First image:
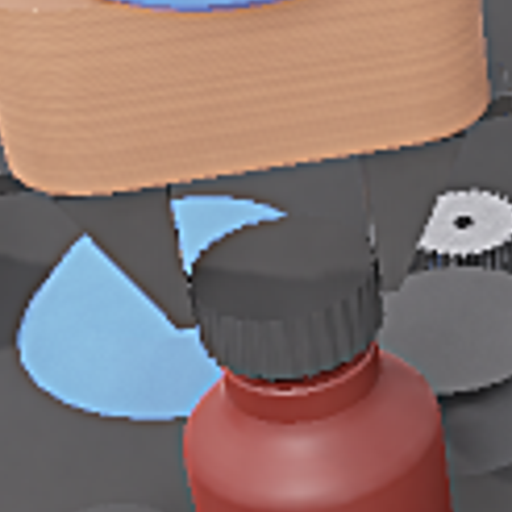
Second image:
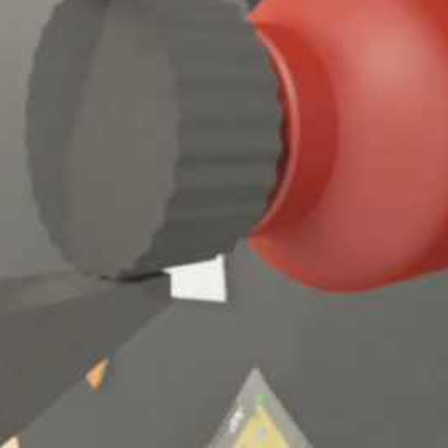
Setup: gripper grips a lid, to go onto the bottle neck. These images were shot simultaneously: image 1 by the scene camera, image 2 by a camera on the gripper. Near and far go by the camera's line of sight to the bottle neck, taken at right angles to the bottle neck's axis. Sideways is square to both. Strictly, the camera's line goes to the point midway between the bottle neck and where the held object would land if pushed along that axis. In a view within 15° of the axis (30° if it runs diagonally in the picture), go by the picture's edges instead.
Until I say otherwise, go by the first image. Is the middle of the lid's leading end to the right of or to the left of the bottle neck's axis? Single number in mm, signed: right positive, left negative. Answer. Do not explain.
-0.4
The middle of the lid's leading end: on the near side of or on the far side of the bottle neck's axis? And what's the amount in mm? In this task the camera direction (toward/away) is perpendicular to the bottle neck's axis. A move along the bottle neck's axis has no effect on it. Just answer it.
far side, 0.4 mm
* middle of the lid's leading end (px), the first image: (292, 323)
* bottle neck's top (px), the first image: (298, 343)
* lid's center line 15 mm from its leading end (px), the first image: (283, 272)
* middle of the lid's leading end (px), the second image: (187, 127)
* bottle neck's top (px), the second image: (215, 129)
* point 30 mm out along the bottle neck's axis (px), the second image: (35, 129)
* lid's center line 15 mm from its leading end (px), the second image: (100, 127)
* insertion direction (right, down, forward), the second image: [0.72, 0.00, 0.70]
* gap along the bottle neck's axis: 5.8 mm
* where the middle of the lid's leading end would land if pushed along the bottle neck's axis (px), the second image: (217, 127)
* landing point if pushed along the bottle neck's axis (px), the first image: (296, 343)
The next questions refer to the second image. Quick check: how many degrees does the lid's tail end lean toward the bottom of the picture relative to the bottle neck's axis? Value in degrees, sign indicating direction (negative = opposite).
0
